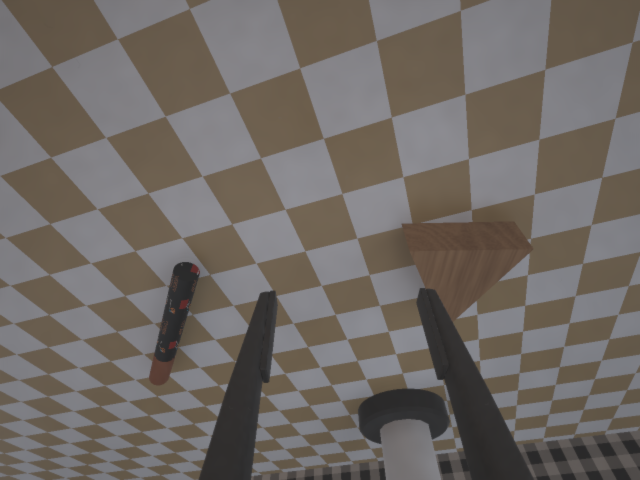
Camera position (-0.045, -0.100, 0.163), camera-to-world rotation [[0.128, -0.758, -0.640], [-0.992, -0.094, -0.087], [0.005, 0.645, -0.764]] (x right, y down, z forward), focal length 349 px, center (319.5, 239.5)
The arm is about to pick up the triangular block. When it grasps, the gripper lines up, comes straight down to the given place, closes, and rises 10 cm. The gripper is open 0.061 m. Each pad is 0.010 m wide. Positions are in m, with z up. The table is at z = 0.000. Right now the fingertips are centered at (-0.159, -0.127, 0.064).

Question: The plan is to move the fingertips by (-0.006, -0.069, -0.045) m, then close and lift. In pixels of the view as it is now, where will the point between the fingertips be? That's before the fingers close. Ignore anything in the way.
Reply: (462, 251)

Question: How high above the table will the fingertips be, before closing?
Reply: 0.019 m

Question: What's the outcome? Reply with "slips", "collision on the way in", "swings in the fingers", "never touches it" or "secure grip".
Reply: collision on the way in
